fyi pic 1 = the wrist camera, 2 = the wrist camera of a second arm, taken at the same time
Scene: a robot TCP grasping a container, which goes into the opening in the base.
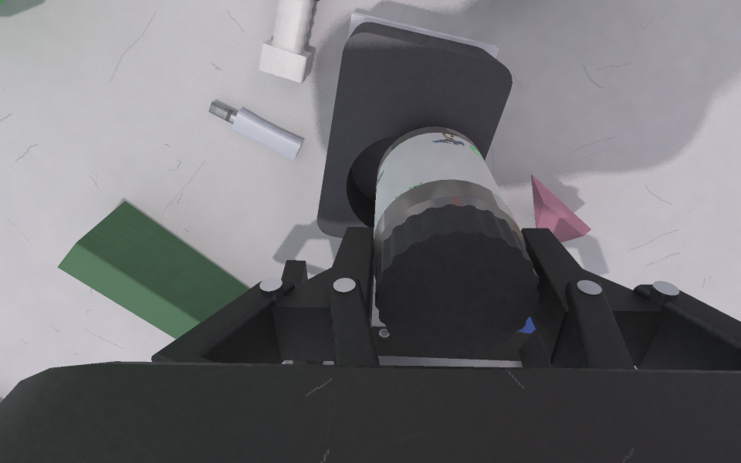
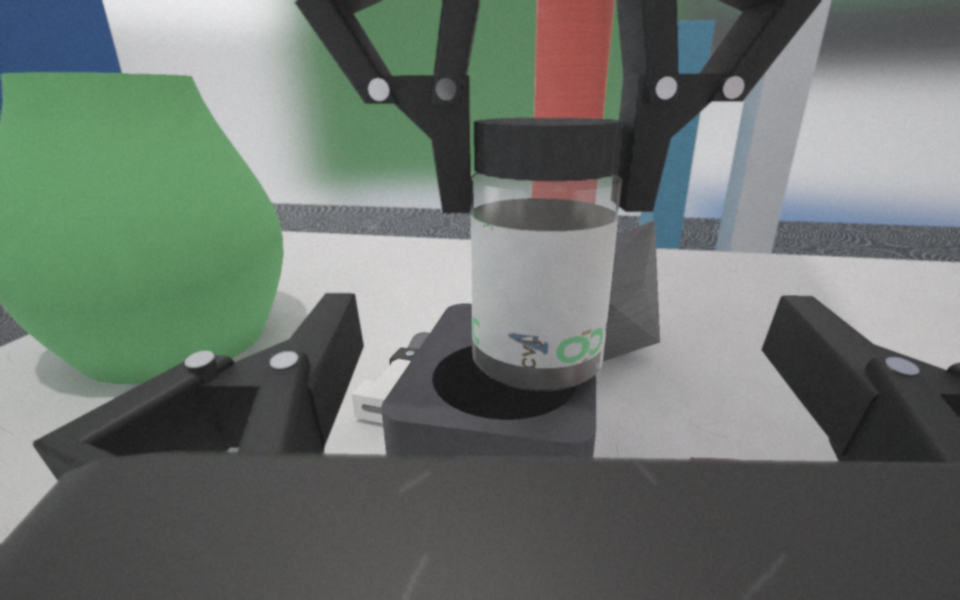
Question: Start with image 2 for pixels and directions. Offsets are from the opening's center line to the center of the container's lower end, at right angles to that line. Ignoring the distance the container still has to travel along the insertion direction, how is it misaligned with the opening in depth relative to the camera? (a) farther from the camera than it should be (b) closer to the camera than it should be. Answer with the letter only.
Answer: a

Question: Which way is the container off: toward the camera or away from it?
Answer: Away from the camera, 7.1 mm.

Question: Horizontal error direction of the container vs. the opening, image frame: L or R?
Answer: R
